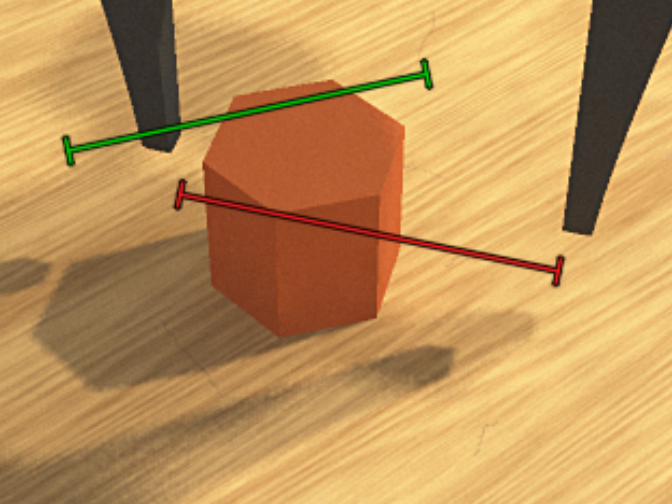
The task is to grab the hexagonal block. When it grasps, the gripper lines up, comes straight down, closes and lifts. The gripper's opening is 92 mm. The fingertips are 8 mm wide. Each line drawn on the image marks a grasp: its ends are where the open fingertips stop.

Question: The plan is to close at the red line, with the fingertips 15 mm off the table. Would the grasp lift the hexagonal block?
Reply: Yes
